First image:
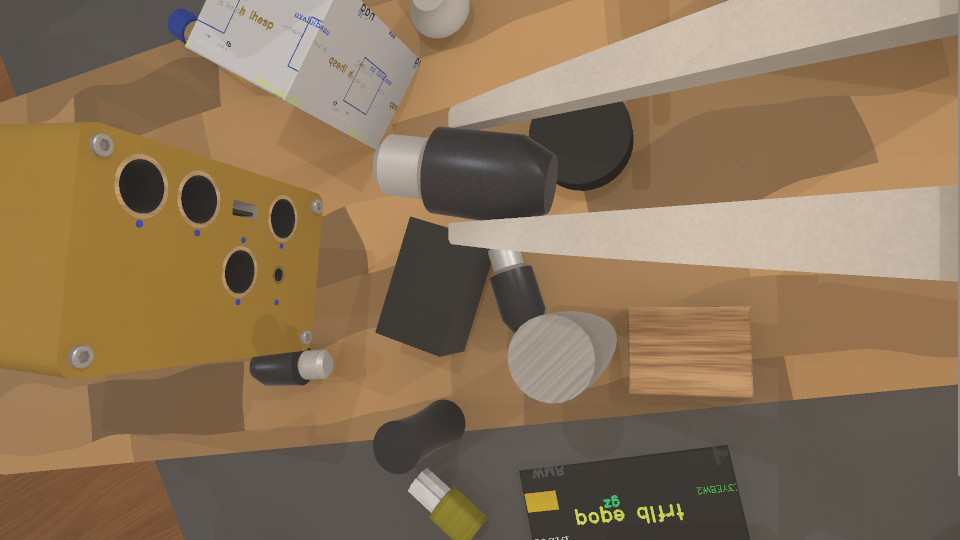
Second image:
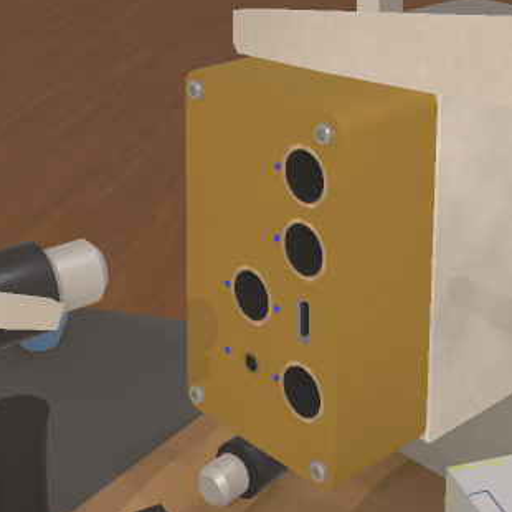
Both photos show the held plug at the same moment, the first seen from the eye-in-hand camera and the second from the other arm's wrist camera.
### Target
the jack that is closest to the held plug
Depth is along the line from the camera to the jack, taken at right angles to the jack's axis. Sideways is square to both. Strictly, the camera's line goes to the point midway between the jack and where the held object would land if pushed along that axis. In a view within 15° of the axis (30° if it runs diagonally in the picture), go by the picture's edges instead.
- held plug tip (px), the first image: [382, 163]
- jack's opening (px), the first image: [142, 186]
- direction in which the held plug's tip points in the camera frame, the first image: [-0.94, -0.16, 0.29]
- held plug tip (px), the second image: [96, 267]
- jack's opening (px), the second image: [304, 176]
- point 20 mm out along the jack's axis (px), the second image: [247, 195]
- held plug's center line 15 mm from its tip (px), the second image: [34, 287]
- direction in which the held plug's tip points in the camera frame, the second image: [0.80, -0.13, 0.59]
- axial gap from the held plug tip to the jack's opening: 70 mm
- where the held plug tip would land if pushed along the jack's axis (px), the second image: [322, 188]
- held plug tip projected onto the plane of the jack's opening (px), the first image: [149, 163]
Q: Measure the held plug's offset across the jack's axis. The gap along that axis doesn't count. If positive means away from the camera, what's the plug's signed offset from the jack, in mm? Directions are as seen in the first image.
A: +3 mm
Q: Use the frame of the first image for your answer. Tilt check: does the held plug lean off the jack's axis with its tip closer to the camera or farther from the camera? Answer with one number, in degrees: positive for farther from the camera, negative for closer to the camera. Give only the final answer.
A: 0
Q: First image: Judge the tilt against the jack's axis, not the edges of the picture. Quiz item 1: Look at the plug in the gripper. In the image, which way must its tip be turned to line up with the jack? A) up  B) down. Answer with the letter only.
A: B
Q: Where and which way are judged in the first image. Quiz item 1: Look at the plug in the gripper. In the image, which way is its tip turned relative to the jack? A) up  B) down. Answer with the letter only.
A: A
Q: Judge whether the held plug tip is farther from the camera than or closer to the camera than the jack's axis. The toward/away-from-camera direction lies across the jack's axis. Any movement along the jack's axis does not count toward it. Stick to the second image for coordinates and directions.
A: closer
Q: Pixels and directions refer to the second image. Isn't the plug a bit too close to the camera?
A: Yes
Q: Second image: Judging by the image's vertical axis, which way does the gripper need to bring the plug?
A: Up
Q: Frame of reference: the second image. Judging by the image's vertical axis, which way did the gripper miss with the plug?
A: Down
